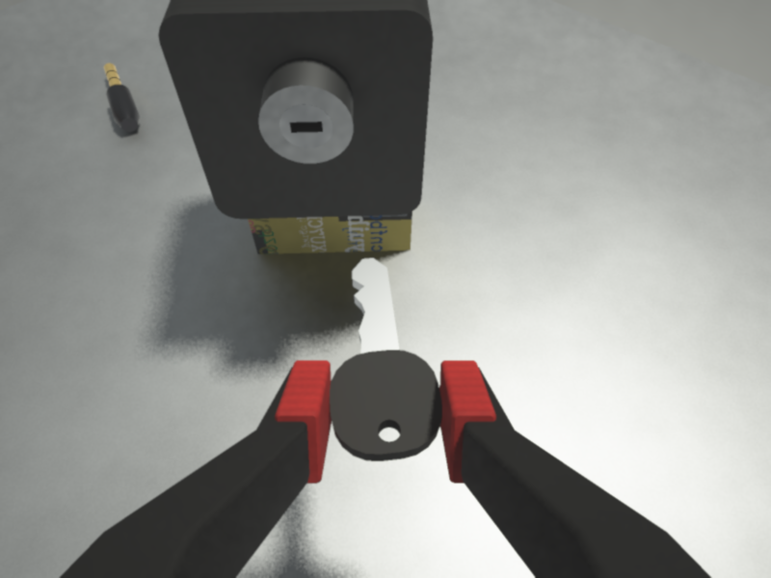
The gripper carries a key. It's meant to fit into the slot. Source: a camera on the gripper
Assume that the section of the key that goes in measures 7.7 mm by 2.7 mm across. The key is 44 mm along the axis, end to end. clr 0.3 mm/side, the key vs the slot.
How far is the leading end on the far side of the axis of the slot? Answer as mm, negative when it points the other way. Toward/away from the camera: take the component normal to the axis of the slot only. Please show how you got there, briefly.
Leading end at (368, 262), slot at (306, 127)
Gap along the axis ≈ 41.9 mm
Pushed straight in, it lands at (365, 140)
Its miss has a component of 9.8 px away from the camera
Scale that way ≈ 3.13 px/mm
Offset = 9.8 / 3.13 = 3.1 mm
Final answer: 3.1

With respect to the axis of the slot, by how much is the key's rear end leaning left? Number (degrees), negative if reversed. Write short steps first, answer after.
Leading end at (368, 262)
30 mm back along its center line: (383, 385)
If it were straight, that would be at (370, 386)
The difference has a component of 12.4 px right
At about 5.3 px/mm, that's 12.4 / 5.3 = 2.3 mm
Its rear end leans asin(2.3 / 30) = 4° that way, so its leading end points left
Final answer: -4

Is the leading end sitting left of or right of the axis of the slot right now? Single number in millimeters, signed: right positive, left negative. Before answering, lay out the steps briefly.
Leading end at (368, 262), slot at (306, 127)
Gap along the axis ≈ 41.9 mm
Pushed straight in, it lands at (365, 140)
Its miss has a component of 59.3 px right
Scale that way ≈ 3.84 px/mm
Offset = 59.3 / 3.84 = 15.4 mm
Final answer: 15.4
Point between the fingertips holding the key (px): (385, 390)
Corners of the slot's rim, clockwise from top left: (289, 122), (321, 121), (323, 131), (291, 132)
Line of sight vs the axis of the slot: 37°
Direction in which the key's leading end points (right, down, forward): [-0.11, -0.80, 0.59]
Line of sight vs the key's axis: 51°
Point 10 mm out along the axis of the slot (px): (304, 152)
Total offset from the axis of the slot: 15.7 mm
